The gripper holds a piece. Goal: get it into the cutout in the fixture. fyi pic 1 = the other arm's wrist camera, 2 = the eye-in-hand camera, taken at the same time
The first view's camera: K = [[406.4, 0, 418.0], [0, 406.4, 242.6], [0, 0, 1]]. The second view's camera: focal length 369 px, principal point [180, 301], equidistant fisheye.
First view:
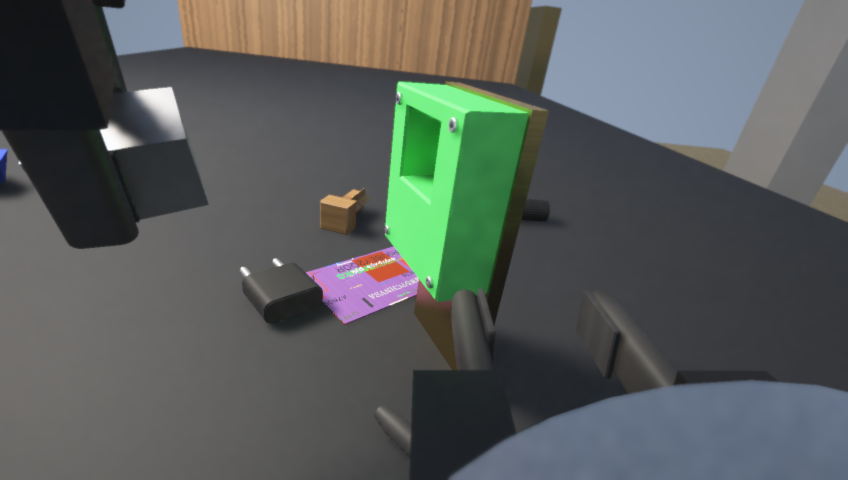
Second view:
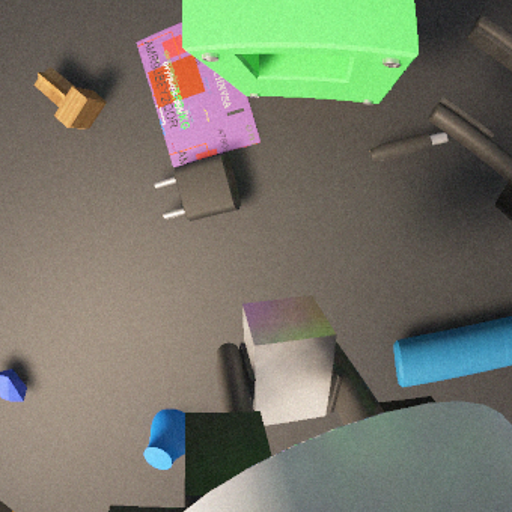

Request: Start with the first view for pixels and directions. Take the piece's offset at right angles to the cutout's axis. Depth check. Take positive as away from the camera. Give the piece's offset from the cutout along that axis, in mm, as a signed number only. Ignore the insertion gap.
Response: -1
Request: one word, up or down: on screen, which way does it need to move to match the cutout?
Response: down
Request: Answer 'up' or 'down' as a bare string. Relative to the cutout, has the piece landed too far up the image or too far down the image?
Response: up
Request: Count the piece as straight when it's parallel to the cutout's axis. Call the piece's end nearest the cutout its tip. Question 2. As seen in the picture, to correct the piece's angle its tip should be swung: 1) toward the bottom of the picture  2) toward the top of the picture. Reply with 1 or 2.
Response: 1
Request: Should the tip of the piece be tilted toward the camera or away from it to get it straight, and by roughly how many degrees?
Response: Toward the camera, 2°
